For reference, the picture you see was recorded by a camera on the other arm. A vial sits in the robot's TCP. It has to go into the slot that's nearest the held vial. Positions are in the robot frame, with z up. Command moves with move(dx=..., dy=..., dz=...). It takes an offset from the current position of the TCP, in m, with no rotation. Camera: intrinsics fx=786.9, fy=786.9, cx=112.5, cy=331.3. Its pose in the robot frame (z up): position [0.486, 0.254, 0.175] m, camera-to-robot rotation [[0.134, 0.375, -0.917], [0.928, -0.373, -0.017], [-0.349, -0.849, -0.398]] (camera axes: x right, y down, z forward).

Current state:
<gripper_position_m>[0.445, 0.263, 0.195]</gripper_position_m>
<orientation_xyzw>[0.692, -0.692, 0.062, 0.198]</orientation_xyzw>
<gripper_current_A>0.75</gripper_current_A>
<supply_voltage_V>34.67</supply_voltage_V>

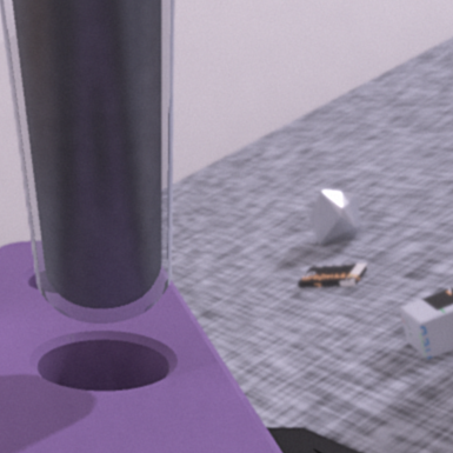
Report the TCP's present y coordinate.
0.263
